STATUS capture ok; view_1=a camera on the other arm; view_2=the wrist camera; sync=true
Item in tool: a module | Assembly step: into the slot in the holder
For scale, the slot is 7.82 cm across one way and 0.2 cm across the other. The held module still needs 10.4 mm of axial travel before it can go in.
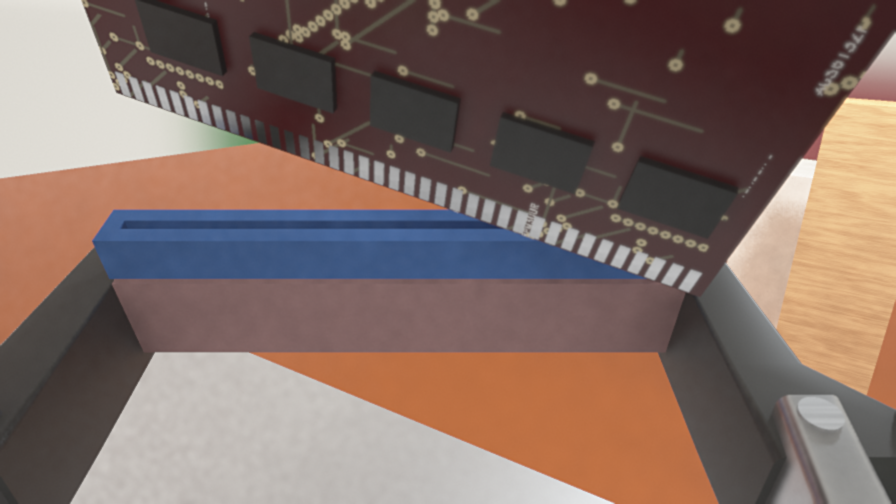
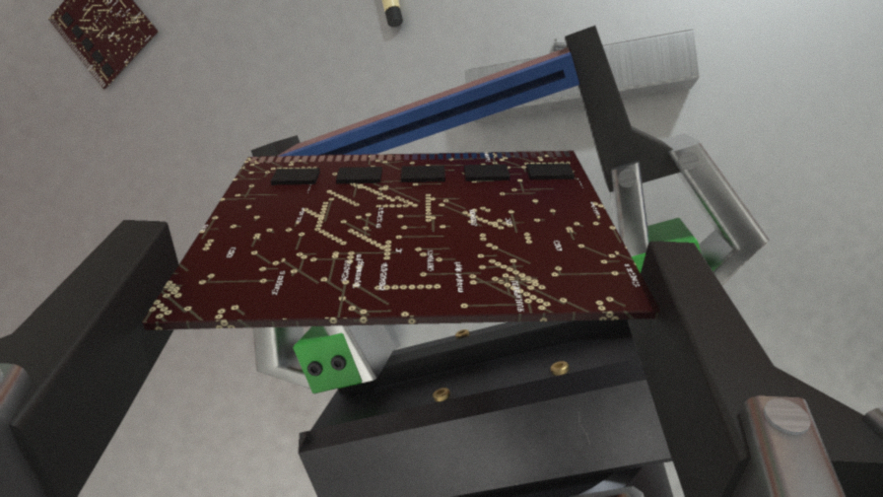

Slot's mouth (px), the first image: (398, 224)
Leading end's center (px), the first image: (389, 184)
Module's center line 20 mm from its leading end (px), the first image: (395, 42)
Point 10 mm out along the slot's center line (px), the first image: (395, 164)
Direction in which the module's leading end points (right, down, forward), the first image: [-0.10, 0.62, 0.78]
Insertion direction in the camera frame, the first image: [0.00, 0.77, 0.64]
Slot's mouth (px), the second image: (412, 126)
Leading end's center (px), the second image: (411, 156)
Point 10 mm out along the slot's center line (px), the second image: (404, 134)
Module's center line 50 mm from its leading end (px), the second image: (405, 269)
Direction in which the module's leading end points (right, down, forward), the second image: [-0.02, -0.51, 0.86]
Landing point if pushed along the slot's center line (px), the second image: (419, 146)
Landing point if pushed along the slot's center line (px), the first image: (394, 249)
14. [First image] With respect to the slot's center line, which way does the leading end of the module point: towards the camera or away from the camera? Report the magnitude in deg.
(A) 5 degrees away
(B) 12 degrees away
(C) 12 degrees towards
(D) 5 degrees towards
B
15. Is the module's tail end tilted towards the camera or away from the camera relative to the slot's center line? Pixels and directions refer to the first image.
Towards
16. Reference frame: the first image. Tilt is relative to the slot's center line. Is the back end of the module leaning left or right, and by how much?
Right, 5°
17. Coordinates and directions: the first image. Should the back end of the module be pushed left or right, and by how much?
Left, 5°
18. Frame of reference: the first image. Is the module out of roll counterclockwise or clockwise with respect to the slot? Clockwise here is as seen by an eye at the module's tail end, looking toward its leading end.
Clockwise
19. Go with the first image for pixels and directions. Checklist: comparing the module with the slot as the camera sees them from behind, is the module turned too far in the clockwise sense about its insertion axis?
Yes
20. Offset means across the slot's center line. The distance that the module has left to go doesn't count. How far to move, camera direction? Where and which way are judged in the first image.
5.3 mm away from the camera.
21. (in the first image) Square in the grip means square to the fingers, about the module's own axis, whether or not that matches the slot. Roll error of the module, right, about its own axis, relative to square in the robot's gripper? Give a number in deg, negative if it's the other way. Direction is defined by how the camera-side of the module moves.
2
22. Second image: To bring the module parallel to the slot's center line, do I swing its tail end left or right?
Left
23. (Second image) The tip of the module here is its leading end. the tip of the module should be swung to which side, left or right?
right
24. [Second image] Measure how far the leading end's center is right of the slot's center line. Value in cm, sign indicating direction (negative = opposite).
0.16
